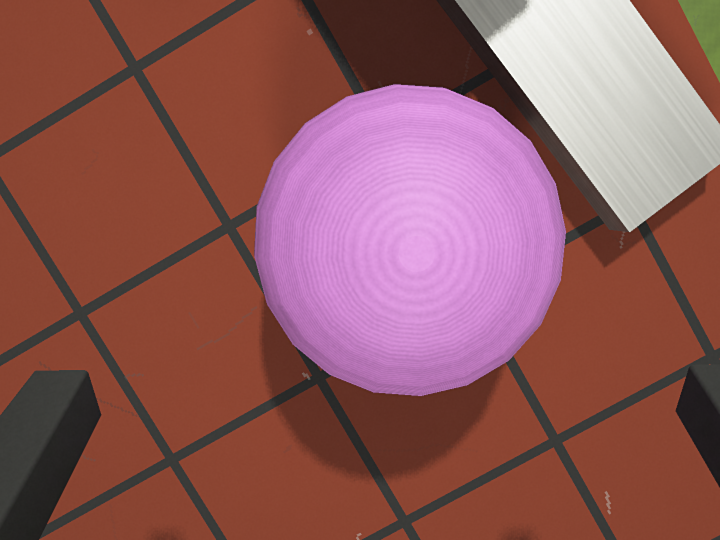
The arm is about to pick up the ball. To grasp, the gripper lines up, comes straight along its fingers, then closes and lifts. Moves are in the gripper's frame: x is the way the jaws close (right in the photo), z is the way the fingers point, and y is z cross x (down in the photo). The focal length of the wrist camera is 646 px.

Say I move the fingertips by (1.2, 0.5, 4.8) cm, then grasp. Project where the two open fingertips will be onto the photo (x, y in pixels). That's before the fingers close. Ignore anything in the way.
(232, 260) and (639, 255)

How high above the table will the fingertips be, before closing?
4.2 cm

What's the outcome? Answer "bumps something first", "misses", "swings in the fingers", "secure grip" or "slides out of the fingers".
secure grip

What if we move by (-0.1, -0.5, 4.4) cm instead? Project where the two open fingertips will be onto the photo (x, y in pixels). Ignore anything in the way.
(161, 228) and (591, 223)

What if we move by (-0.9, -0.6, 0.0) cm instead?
(25, 364) and (629, 359)

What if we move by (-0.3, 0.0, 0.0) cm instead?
(76, 394) and (662, 389)

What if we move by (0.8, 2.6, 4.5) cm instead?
(224, 346) and (607, 342)

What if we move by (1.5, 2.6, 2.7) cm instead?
(244, 399) and (670, 395)

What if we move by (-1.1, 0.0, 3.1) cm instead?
(98, 284) and (557, 279)
